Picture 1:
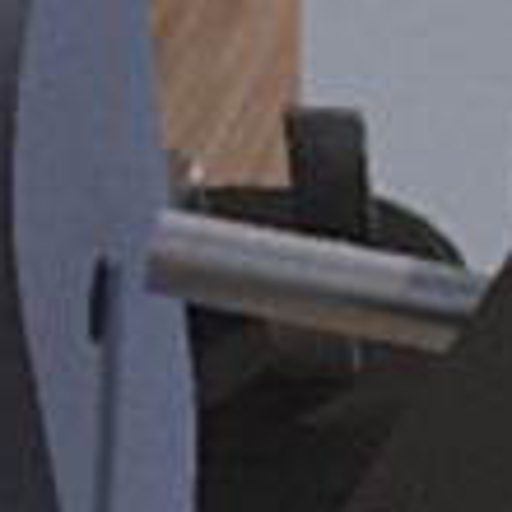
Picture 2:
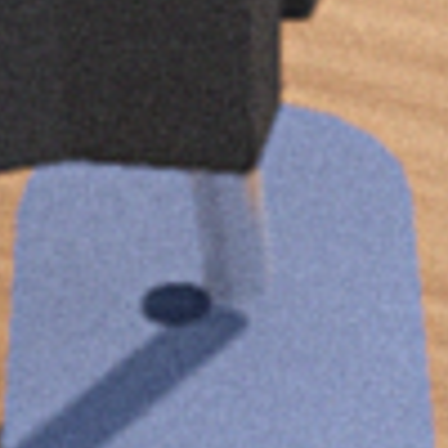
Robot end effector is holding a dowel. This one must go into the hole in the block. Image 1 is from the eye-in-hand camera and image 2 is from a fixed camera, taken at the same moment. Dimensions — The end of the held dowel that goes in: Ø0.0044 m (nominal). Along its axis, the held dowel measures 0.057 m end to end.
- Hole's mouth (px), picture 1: [99, 302]
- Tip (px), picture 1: [154, 251]
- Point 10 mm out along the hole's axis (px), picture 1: [296, 314]
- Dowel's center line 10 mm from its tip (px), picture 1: [344, 288]
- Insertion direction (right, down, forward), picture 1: [-1.00, -0.05, 0.07]
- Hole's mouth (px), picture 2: [176, 303]
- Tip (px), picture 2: [237, 277]
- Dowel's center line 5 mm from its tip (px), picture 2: [231, 222]
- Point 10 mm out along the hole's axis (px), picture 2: [165, 175]
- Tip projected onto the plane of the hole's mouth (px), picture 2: [239, 303]
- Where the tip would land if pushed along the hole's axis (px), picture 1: [115, 248]
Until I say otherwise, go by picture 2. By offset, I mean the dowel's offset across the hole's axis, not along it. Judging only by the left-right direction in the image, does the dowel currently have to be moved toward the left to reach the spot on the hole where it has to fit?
Yes
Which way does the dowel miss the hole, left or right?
right
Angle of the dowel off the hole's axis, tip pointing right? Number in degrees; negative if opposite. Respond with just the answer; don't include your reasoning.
2.5
